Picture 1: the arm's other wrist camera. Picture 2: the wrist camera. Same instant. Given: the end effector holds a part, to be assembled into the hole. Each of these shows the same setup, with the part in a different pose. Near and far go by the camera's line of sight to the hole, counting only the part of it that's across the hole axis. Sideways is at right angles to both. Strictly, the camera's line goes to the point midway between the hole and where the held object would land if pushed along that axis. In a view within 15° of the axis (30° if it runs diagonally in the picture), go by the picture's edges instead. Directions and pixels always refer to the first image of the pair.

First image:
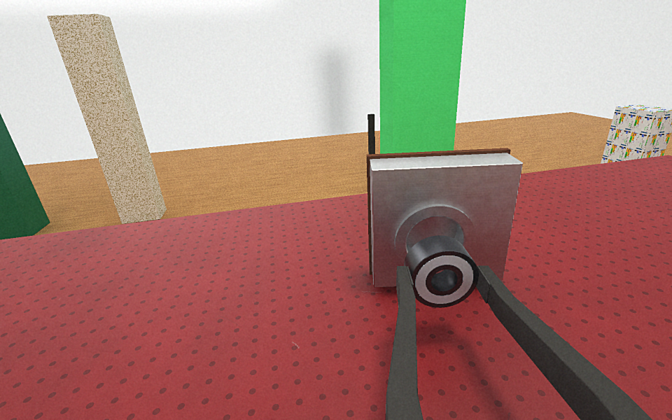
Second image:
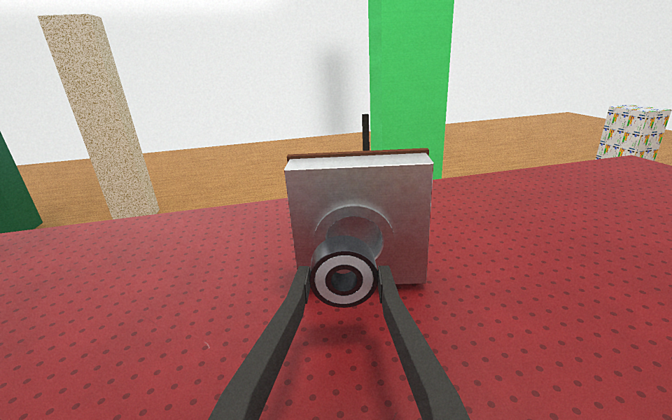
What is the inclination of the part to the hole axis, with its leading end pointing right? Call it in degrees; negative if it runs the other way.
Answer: -3.2
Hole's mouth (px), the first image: (435, 242)
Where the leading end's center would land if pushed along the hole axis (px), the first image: (425, 239)

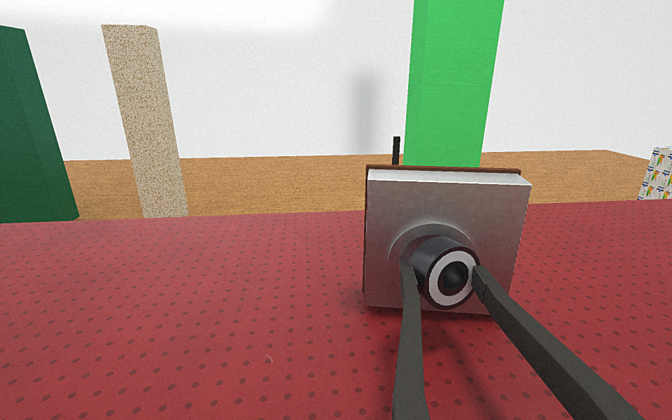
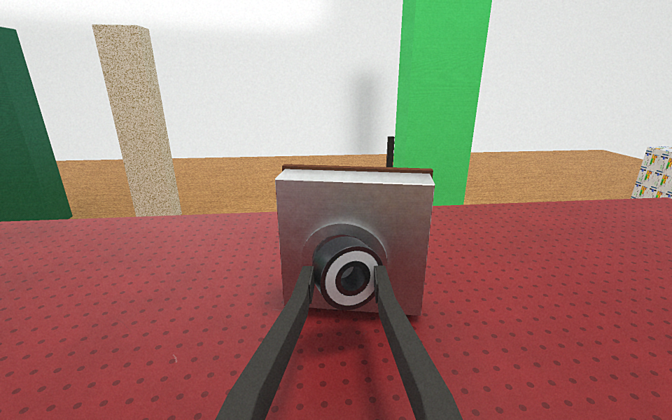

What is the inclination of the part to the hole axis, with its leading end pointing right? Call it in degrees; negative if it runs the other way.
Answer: -27.6
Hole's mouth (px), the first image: (431, 263)
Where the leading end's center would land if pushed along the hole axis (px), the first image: (432, 258)

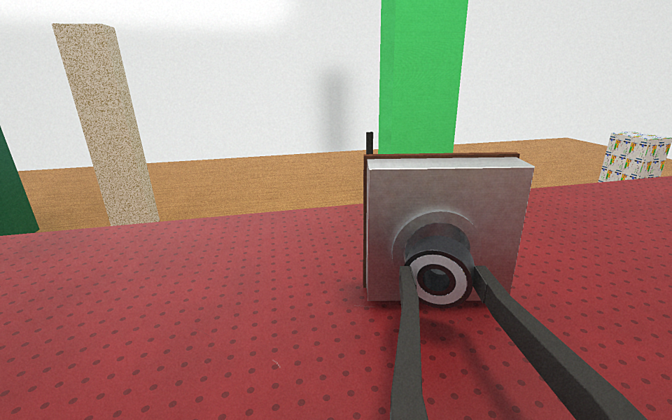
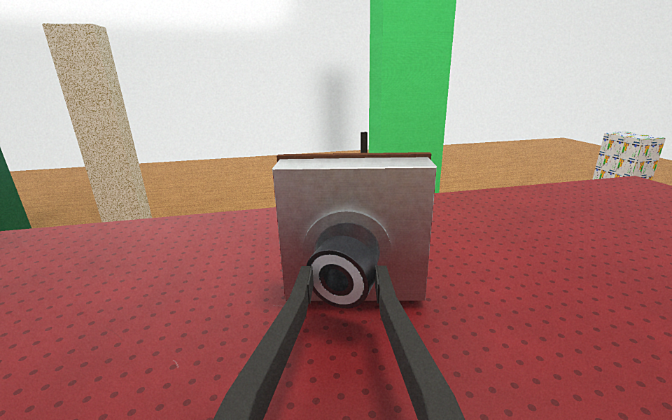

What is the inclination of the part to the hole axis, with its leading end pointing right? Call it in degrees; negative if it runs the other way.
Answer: +19.7
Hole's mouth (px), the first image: (436, 252)
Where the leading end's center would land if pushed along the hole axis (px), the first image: (436, 257)
